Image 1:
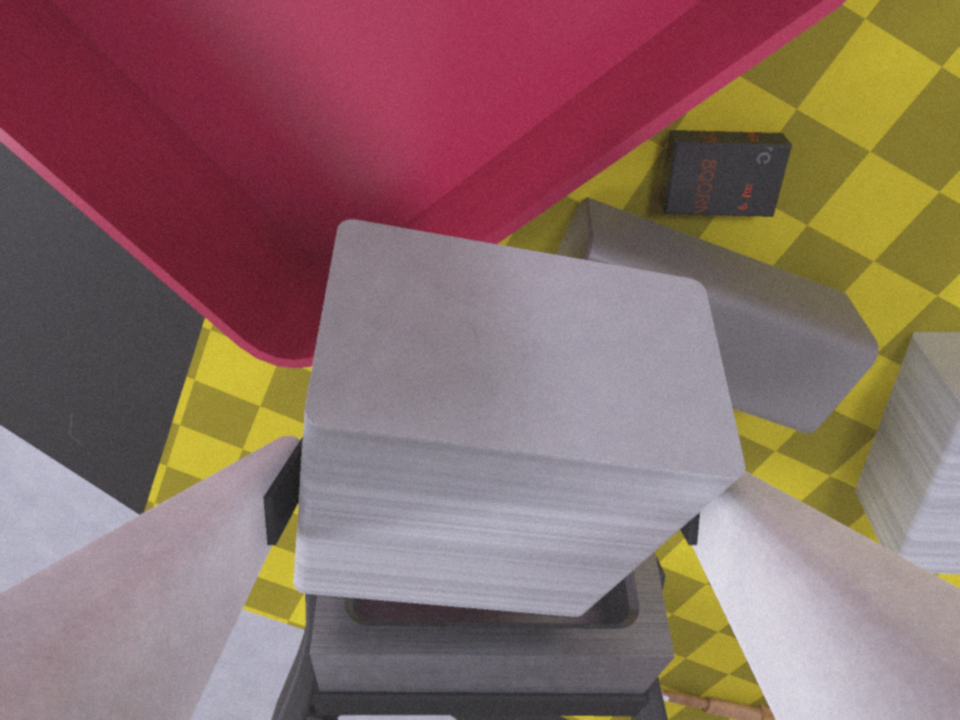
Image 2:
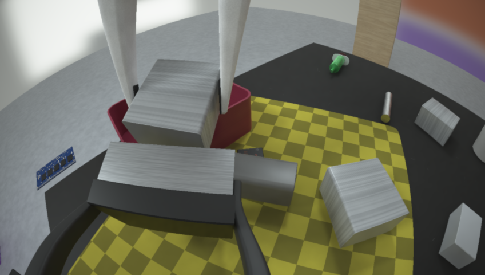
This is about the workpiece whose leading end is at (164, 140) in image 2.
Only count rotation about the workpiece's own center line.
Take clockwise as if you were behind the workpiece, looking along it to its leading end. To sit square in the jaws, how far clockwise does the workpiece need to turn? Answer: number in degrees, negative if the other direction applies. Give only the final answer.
-1
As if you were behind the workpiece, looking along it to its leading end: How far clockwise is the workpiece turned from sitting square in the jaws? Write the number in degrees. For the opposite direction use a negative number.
1
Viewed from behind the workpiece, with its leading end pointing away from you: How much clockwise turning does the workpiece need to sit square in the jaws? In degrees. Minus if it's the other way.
-1
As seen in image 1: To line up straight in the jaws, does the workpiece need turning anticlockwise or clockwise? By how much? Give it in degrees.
anticlockwise, 1°
